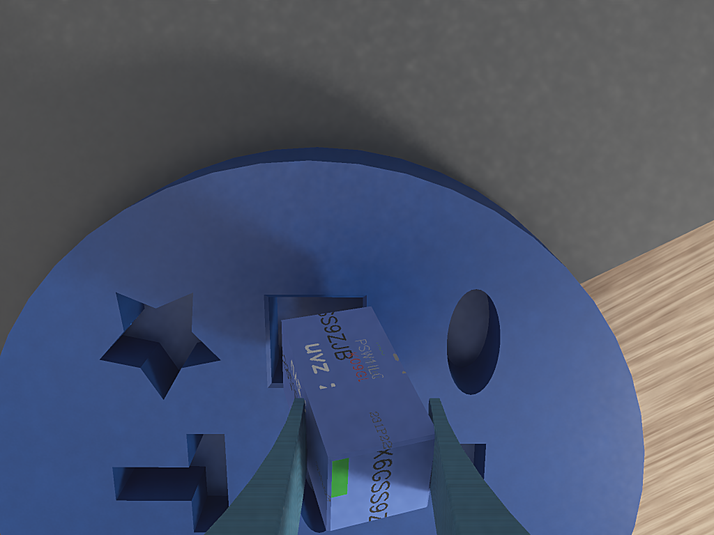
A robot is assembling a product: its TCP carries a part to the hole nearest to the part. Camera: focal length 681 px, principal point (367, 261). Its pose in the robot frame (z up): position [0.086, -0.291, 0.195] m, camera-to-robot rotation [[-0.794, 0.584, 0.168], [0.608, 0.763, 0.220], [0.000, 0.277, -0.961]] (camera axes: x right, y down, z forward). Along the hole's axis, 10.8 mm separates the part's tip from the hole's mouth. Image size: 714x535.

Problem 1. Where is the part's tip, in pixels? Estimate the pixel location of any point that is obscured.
(325, 346)
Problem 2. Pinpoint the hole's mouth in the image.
(316, 342)
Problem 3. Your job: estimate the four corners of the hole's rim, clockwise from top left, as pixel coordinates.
(267, 298), (362, 298), (362, 385), (271, 384)
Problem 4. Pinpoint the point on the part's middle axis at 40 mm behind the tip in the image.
(375, 468)
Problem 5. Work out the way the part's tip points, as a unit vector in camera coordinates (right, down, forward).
[-0.30, -0.53, 0.79]
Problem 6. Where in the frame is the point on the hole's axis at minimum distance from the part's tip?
(313, 358)
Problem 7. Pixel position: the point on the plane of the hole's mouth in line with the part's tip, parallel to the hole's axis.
(328, 331)
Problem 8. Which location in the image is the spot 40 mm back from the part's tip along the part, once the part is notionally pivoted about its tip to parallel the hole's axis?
(314, 427)
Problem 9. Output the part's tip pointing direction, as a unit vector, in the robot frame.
[0.06, -0.42, -0.91]
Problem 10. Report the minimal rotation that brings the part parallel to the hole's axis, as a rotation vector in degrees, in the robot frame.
[25, 4, 0]
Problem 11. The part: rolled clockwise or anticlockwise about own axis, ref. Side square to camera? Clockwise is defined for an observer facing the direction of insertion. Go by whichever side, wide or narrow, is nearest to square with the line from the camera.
clockwise
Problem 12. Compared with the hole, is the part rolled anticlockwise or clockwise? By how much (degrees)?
0°
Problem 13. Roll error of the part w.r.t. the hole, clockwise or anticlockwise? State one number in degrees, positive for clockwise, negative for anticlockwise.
0
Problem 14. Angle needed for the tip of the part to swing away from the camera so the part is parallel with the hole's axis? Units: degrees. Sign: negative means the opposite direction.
15
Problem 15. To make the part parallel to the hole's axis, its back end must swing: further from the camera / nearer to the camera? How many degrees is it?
nearer, 15°
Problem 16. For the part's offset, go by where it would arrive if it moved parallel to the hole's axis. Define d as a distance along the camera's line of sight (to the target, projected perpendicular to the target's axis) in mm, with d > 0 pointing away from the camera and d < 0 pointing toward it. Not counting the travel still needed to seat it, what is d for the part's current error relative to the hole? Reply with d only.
-3.8
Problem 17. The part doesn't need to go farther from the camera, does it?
Yes, it does.
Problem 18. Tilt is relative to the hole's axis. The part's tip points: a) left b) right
a
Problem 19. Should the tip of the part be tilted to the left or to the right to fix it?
The tip should be tilted to the right.
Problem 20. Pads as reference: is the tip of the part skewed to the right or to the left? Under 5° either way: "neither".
left
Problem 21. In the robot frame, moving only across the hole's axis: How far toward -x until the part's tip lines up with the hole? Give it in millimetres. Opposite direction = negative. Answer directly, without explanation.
-4.7
